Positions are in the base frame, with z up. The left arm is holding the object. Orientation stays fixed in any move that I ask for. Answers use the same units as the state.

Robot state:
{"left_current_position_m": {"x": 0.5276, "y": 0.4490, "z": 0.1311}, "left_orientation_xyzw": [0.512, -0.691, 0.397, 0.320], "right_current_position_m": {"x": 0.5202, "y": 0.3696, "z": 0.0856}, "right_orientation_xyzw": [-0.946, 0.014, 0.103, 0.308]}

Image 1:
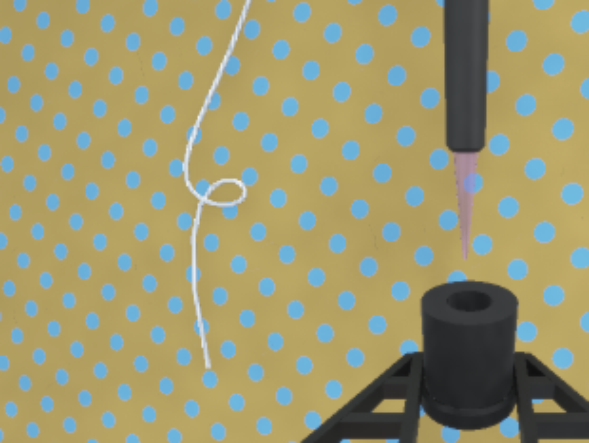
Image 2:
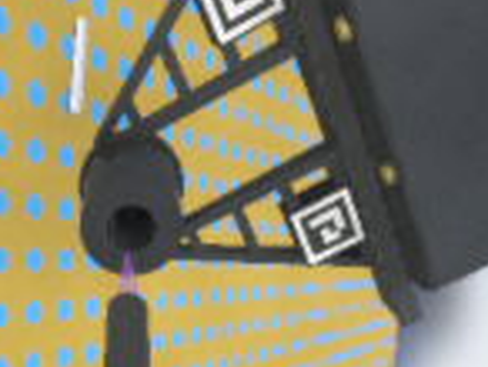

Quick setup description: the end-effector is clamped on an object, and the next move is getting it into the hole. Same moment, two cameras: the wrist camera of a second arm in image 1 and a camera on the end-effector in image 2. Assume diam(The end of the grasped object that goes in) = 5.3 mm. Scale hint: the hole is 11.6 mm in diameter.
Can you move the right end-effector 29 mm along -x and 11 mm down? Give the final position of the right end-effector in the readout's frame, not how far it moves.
{"x": 0.4912, "y": 0.3696, "z": 0.0746}
